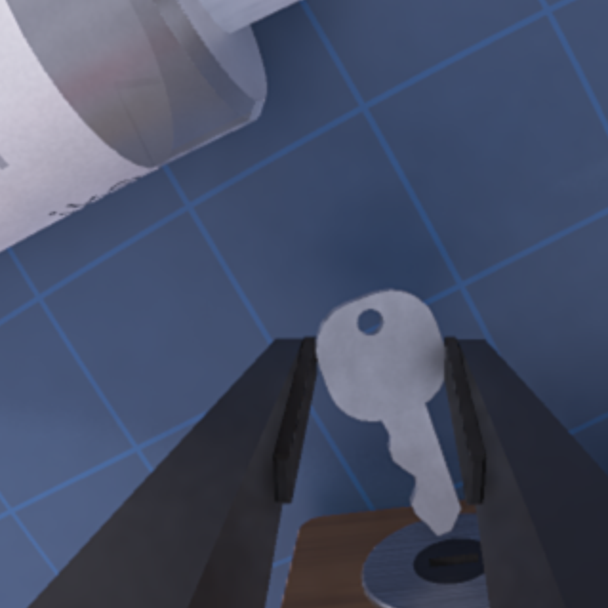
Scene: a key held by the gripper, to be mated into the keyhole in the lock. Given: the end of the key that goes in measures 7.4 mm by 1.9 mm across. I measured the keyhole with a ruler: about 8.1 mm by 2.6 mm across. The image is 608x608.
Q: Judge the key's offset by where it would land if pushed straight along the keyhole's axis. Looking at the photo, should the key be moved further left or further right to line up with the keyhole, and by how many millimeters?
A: Further right, 1.1 mm

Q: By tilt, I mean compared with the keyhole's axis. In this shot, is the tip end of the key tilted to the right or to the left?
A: It's tilted to the right.

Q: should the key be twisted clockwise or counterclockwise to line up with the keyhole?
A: clockwise

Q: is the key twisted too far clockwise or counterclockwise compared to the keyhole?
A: counterclockwise

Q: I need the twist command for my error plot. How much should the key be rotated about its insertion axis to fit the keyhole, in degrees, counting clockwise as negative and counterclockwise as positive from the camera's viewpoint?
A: -13°

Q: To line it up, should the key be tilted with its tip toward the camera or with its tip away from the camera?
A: Tilt it 5° with its tip away from the camera.

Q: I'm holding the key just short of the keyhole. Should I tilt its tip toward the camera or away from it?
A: Away from the camera.

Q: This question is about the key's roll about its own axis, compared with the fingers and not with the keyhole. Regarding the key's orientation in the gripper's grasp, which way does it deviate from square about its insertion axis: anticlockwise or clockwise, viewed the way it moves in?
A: Anticlockwise
